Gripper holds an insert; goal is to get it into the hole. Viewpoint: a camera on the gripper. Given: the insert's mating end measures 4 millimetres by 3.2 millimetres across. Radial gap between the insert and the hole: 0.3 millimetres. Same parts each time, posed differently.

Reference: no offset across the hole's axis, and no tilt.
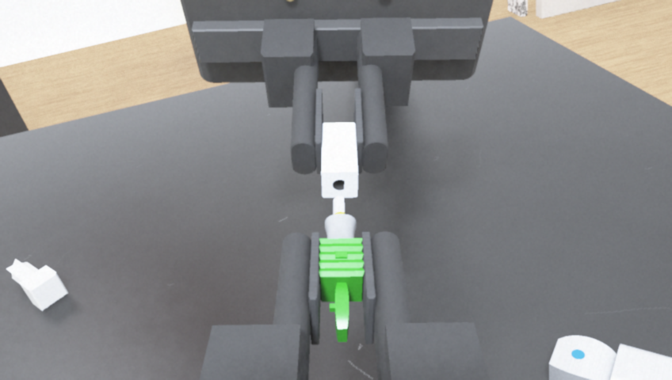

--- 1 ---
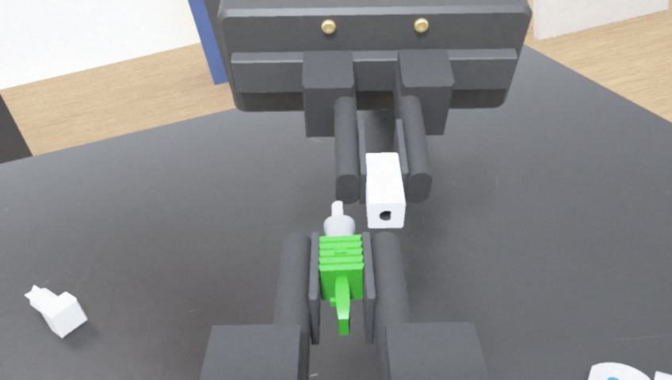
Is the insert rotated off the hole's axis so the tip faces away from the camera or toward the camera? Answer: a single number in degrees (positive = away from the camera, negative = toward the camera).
5.0
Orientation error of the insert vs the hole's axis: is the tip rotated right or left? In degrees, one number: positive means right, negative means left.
-1.2
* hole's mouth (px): (386, 215)
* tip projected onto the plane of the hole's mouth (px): (338, 204)

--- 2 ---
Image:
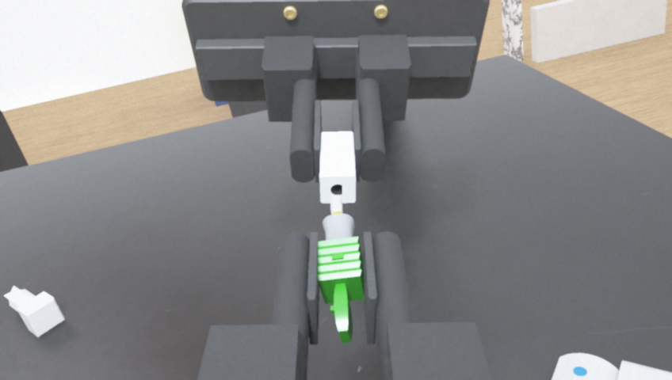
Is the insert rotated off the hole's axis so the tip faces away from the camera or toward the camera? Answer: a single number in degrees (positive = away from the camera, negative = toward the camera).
-6.1
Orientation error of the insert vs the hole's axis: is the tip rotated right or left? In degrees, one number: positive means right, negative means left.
-1.7
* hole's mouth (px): (337, 189)
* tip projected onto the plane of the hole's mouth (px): (337, 182)

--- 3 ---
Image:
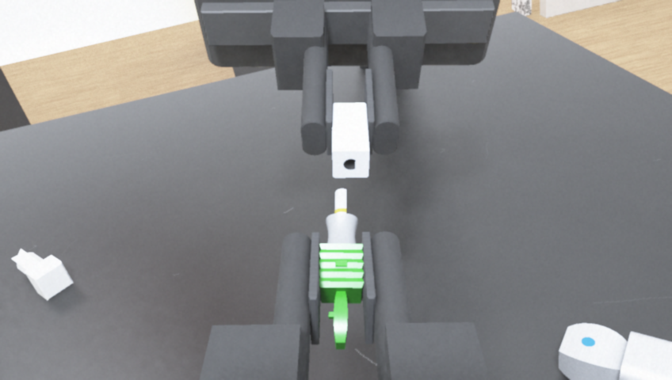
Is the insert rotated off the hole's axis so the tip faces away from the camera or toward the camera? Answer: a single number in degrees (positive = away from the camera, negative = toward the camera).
-12.7
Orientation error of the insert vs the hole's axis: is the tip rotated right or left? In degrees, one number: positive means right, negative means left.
1.4
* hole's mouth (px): (350, 164)
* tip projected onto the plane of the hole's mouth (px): (341, 167)

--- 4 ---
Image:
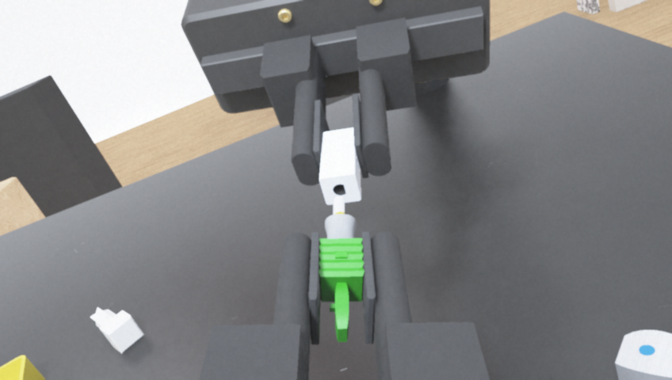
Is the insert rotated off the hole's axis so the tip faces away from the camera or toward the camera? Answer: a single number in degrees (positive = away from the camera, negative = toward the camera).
-3.3
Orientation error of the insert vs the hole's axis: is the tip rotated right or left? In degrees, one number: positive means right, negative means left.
-2.1
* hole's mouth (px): (340, 189)
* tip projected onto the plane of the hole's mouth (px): (340, 189)

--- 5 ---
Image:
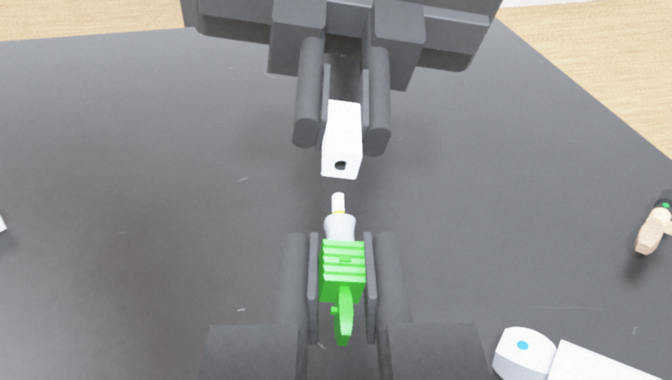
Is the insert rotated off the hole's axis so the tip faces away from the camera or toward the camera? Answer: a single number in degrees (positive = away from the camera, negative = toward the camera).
-1.2
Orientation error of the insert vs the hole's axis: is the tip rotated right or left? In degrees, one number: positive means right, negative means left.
-1.7
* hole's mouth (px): (341, 165)
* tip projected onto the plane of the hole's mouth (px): (338, 168)

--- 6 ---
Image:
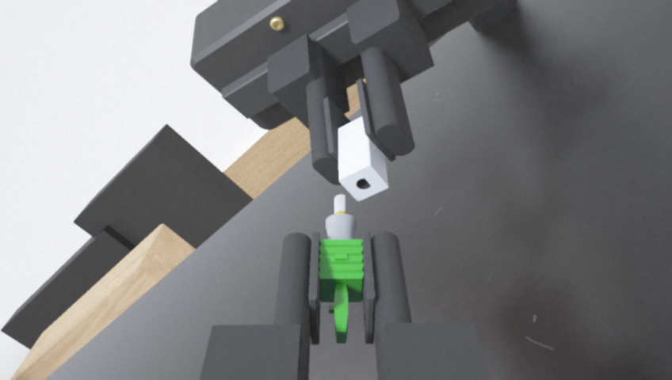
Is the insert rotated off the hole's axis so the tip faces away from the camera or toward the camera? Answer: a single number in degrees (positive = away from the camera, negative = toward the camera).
-2.3
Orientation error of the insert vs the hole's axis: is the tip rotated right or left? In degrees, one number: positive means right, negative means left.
0.9
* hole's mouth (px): (363, 183)
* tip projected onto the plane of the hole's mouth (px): (341, 193)

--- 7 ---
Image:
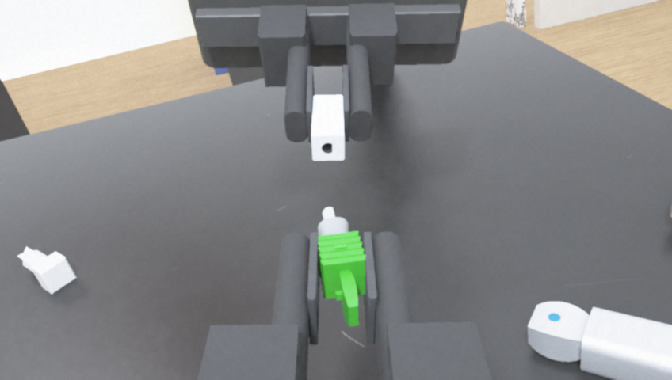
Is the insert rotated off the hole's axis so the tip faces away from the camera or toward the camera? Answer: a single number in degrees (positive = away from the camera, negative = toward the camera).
13.1
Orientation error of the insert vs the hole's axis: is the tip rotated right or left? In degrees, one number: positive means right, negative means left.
-7.4
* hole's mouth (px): (328, 148)
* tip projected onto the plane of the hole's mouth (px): (329, 151)
